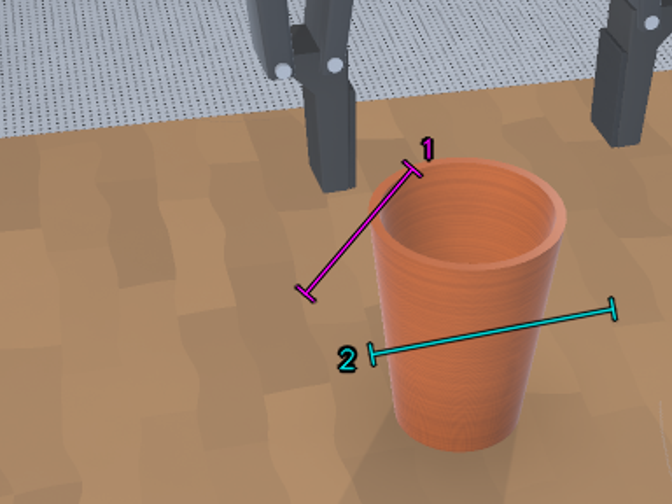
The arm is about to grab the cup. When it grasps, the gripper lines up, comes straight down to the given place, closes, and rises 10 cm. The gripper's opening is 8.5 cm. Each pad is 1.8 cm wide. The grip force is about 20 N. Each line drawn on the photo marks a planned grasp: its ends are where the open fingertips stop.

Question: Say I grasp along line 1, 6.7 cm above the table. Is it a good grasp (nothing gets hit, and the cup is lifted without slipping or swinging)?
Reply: No
